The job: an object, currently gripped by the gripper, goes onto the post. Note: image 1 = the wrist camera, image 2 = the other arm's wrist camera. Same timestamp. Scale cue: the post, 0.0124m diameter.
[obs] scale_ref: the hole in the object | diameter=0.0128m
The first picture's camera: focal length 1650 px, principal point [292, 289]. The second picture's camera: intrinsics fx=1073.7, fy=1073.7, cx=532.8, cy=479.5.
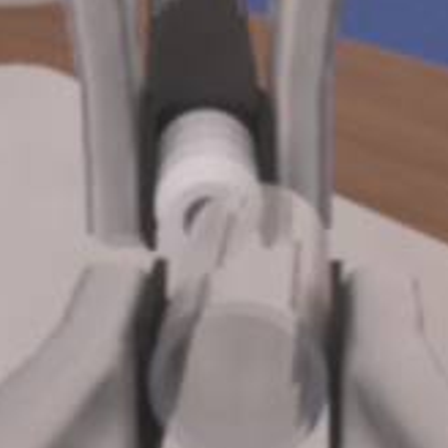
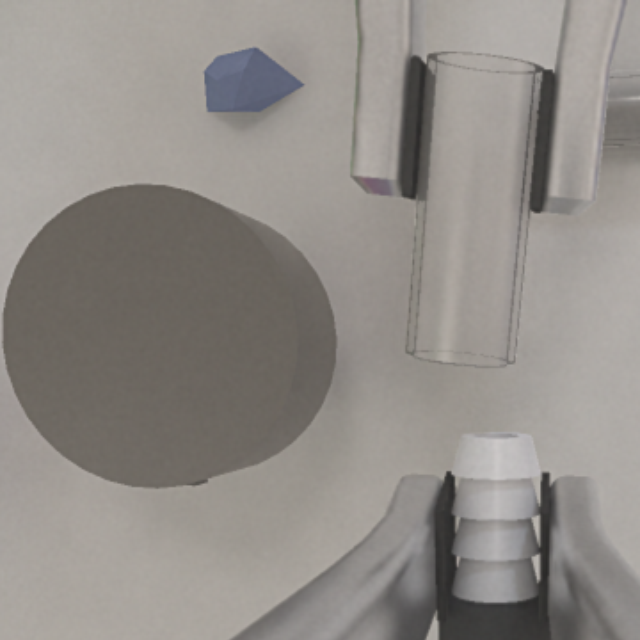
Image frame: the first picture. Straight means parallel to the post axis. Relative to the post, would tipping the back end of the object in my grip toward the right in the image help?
Yes

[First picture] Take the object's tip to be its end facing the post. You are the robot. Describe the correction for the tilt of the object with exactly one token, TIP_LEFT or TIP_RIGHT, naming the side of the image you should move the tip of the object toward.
TIP_LEFT

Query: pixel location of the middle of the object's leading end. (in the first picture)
[258, 251]

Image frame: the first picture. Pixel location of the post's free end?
[210, 222]

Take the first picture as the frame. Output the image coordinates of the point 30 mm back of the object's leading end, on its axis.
[243, 352]

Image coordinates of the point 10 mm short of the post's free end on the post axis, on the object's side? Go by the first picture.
[212, 256]

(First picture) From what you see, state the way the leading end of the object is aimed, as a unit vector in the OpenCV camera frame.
[0.02, -0.32, 0.95]

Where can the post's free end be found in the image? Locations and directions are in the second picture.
[496, 435]

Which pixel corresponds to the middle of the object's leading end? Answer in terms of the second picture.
[460, 358]

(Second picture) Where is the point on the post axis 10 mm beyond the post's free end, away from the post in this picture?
[496, 362]

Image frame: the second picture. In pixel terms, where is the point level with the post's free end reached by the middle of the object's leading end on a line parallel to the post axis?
[460, 435]

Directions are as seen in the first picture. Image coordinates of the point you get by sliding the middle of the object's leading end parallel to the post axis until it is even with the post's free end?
[253, 216]
